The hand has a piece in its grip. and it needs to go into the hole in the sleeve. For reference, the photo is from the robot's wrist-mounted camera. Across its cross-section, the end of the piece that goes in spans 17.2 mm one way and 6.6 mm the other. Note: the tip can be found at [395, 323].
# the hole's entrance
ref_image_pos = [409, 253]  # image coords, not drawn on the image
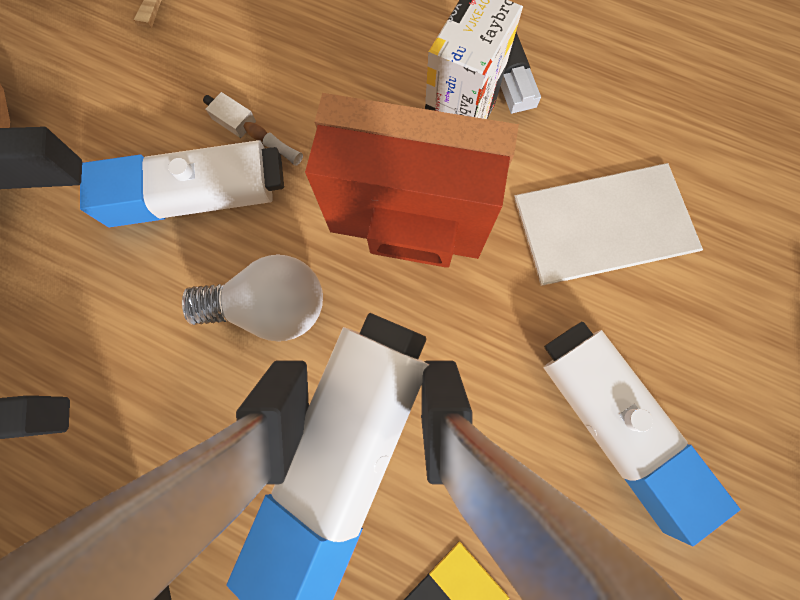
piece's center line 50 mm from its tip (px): [316, 507]
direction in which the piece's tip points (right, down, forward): [0.39, -0.92, 0.06]
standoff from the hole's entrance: 20.8 mm
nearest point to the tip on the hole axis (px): [394, 326]
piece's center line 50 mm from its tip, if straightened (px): [353, 532]
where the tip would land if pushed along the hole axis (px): [410, 248]

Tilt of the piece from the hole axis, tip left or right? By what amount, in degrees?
right, 12 deg

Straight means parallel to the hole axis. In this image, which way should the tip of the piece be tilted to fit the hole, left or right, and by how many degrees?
Left, 12 degrees

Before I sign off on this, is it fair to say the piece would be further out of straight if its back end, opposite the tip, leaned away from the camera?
Yes

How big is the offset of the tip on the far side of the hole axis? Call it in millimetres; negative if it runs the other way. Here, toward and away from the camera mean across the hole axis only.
-4.4

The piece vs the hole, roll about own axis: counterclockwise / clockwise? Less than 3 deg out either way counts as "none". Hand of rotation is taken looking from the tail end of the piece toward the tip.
counterclockwise
